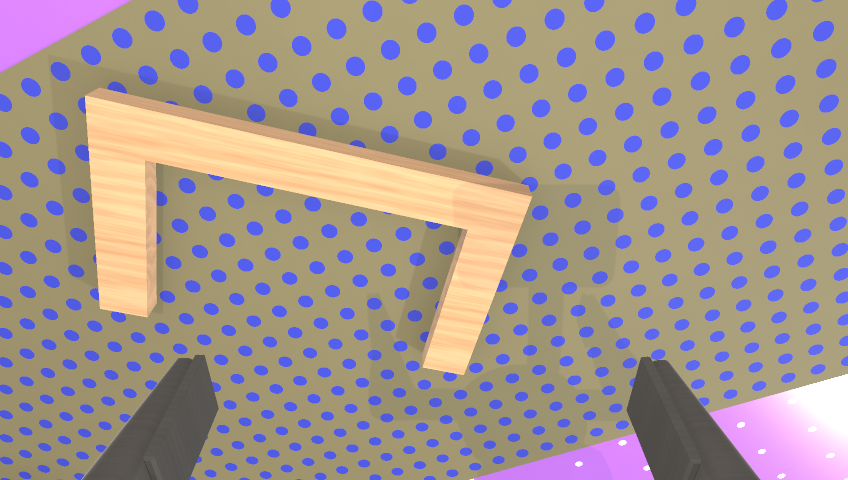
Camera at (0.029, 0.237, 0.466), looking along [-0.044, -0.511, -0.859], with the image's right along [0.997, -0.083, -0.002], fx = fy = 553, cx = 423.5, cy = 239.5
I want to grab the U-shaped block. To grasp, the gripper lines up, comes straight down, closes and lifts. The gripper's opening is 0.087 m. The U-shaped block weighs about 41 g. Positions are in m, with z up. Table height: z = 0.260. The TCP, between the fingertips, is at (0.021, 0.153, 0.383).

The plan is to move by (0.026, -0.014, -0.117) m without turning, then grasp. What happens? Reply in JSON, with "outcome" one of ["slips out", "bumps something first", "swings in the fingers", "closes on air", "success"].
{"outcome": "bumps something first"}
